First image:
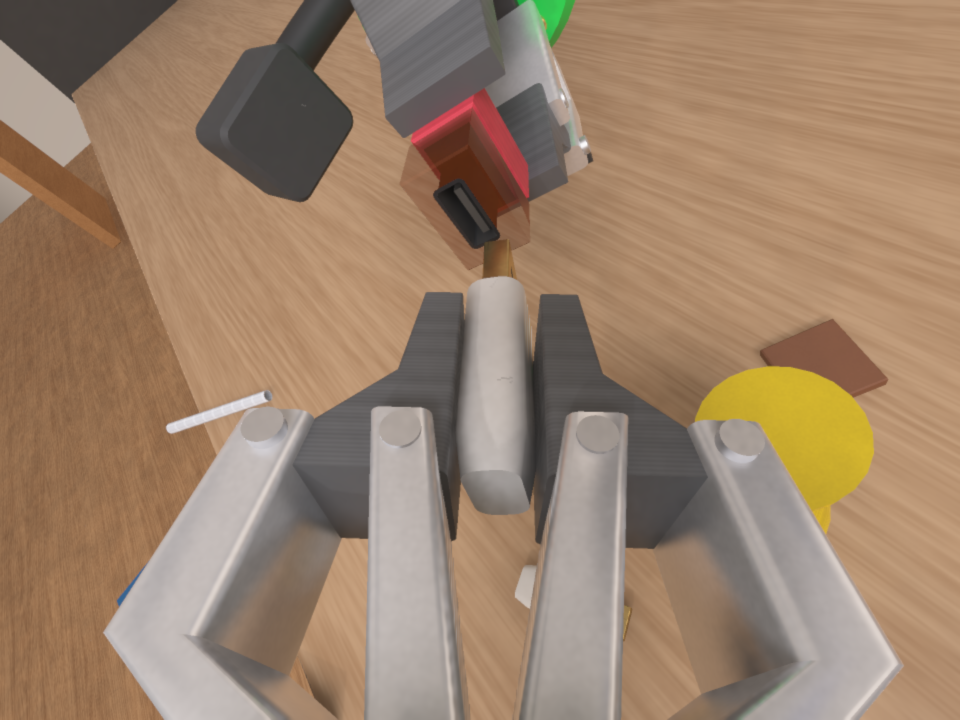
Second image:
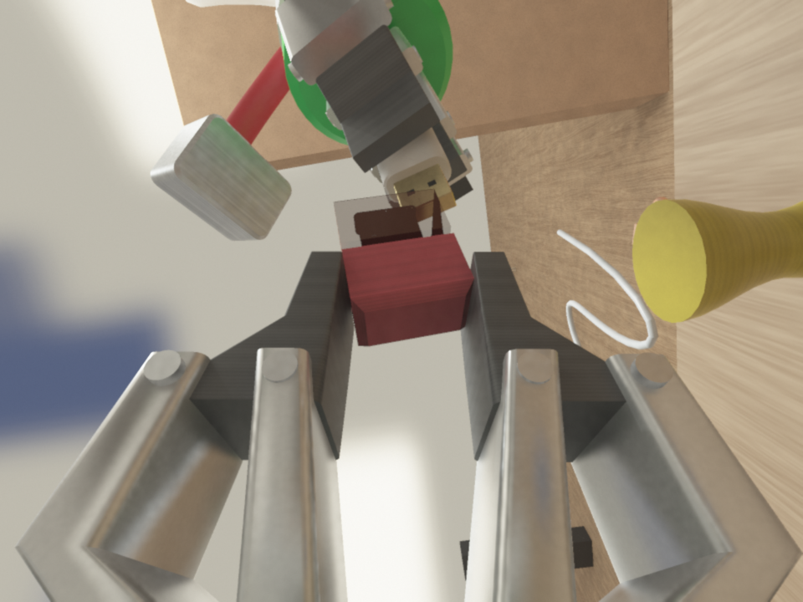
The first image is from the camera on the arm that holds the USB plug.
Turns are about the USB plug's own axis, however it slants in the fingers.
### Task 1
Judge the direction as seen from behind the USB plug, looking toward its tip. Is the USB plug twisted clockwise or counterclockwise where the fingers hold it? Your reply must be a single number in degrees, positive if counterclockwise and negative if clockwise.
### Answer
11
